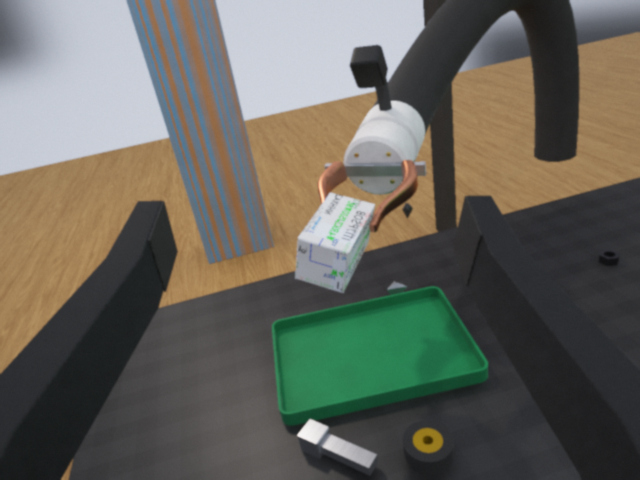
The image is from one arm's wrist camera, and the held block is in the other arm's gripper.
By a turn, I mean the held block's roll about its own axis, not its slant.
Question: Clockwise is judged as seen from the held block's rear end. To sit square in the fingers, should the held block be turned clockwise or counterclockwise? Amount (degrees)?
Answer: 15.8 deg clockwise

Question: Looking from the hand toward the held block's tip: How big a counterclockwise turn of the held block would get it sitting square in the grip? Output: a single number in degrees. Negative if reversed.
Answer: -15.8

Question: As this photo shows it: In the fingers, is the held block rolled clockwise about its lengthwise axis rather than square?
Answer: yes
